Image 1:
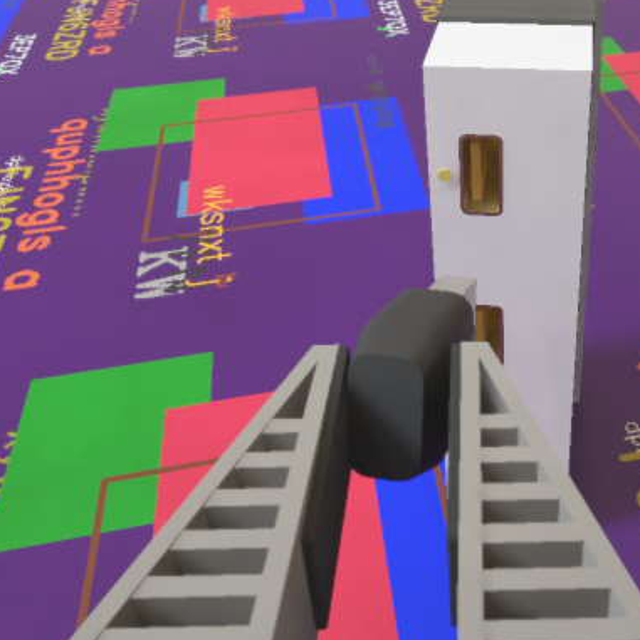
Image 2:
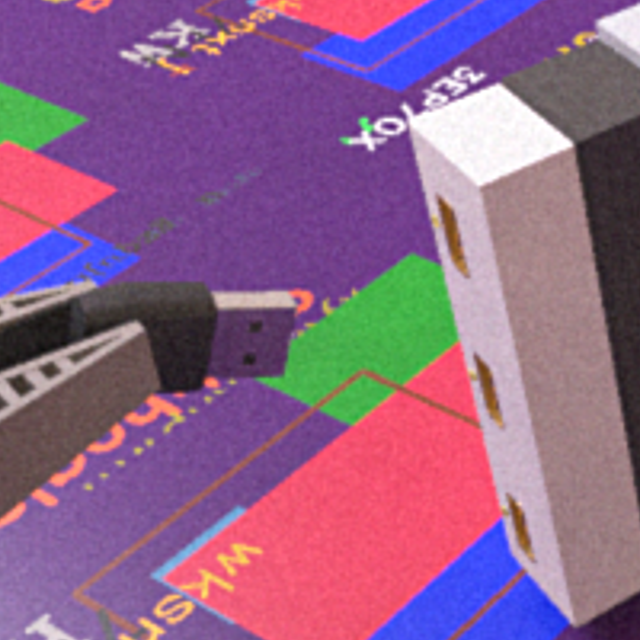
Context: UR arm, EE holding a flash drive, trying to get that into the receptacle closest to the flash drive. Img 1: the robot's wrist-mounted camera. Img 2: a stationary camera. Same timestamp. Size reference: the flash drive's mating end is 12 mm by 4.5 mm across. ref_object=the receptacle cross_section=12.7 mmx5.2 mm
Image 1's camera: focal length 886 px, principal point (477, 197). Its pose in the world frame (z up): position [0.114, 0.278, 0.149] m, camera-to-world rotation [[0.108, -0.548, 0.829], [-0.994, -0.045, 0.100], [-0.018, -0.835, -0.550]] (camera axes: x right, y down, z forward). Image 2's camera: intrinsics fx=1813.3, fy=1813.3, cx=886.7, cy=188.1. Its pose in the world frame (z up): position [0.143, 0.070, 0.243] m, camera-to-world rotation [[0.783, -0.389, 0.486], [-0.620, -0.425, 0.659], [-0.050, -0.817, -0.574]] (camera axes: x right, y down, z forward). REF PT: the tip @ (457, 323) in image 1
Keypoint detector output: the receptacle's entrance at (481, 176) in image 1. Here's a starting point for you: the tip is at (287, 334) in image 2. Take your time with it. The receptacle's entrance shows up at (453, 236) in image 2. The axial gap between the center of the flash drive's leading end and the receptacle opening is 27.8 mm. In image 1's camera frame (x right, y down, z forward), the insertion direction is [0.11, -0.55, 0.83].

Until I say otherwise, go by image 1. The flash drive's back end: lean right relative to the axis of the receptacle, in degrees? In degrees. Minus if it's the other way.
-10
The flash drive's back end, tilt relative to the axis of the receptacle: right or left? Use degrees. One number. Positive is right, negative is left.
-10
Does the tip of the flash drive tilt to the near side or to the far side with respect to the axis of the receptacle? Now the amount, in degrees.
Far side, 23°
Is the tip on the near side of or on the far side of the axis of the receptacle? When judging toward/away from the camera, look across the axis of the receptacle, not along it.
Far side
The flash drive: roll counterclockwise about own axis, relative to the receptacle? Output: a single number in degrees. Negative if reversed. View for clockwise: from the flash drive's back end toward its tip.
0
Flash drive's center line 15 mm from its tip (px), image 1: (425, 365)
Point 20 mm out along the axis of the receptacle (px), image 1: (464, 259)
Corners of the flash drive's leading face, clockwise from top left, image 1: (441, 274), (477, 277), (473, 372), (437, 368)
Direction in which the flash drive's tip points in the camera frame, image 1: [0.20, -0.15, 0.97]
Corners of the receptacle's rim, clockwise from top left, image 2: (437, 195), (453, 210), (468, 277), (452, 261)
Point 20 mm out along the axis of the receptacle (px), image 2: (330, 291)
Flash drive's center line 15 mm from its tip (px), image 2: (181, 337)
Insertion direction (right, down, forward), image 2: [0.78, -0.39, 0.49]
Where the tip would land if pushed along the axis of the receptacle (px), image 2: (457, 256)
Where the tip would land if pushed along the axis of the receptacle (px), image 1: (481, 198)
